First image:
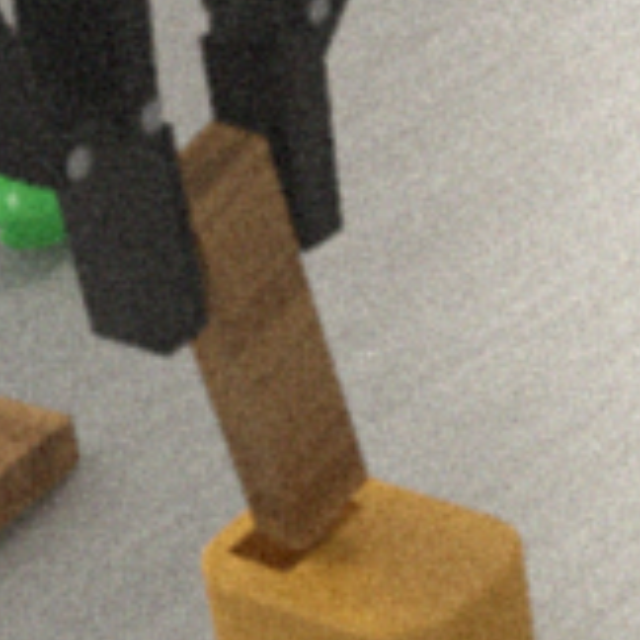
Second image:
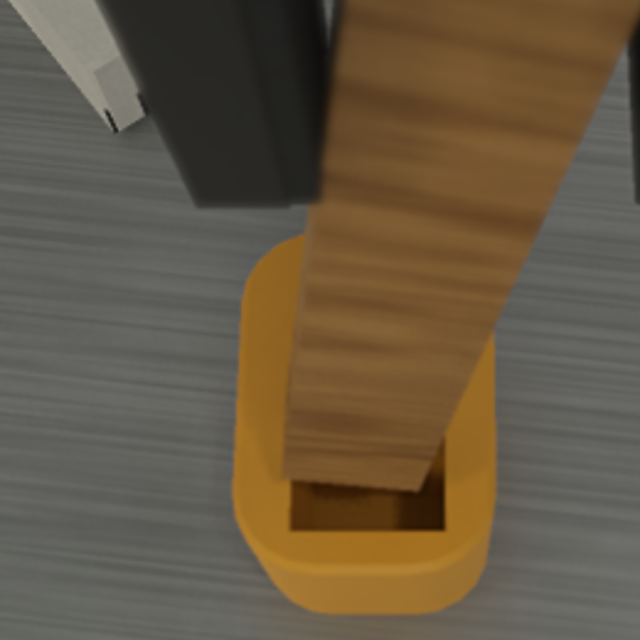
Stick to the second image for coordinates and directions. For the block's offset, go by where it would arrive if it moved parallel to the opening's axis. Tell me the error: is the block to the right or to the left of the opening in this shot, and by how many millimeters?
To the left, 1.3 millimeters
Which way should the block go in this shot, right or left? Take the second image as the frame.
It should go right.
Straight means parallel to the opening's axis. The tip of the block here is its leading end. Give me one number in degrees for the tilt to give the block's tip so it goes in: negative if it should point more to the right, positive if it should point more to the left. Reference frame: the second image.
-13°
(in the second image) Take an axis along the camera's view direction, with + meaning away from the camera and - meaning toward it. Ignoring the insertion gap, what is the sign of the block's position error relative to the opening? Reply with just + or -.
+
